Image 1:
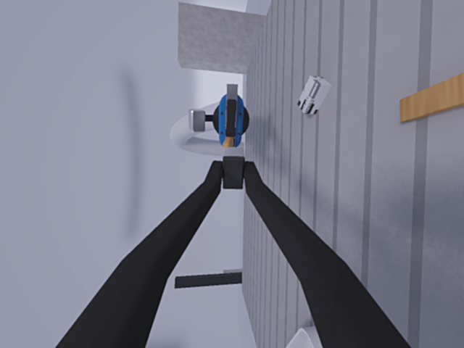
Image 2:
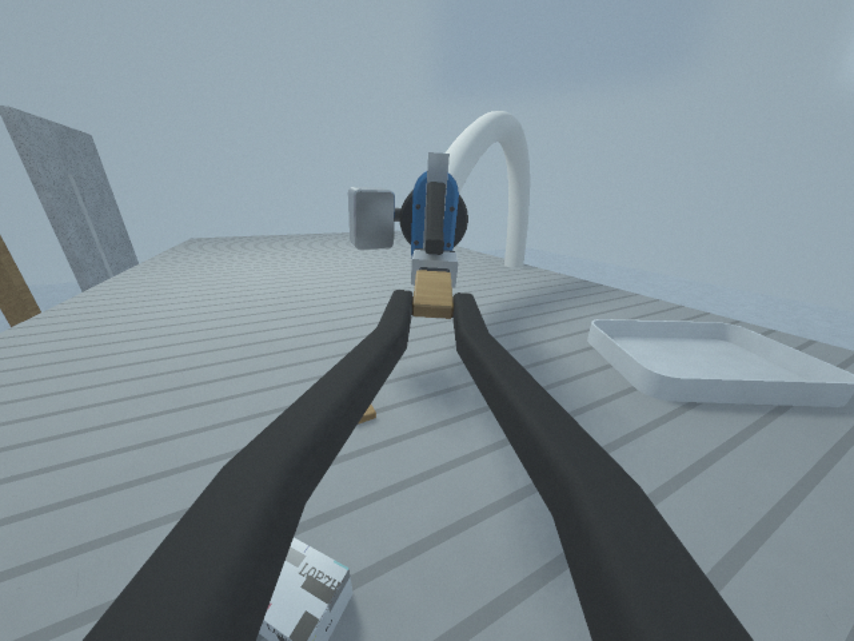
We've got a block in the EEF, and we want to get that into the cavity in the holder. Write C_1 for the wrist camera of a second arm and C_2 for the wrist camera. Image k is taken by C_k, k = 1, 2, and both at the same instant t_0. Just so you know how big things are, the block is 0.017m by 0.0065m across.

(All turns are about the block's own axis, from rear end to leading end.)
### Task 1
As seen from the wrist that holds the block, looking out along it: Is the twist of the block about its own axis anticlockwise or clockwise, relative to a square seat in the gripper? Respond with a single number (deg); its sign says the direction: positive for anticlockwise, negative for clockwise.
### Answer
-1
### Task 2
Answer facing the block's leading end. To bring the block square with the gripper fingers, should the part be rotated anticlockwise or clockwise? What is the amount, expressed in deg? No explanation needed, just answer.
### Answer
Clockwise, 1°
